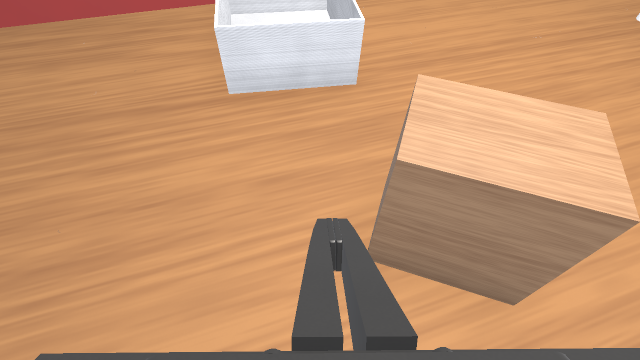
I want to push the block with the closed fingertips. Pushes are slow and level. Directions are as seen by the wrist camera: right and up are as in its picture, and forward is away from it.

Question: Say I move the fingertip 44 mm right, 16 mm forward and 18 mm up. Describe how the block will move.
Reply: It slides, and turns clockwise by about 10° (seen from above).

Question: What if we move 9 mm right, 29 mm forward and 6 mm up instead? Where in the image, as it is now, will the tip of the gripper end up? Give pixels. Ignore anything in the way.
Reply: (346, 210)

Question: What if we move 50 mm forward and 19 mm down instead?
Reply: (328, 250)

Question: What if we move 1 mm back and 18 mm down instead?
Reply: (331, 271)

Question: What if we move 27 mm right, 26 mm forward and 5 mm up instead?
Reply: (382, 213)

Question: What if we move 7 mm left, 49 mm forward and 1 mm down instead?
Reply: (316, 220)

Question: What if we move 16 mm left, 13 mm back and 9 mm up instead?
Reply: (292, 213)

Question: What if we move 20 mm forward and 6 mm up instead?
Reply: (330, 213)
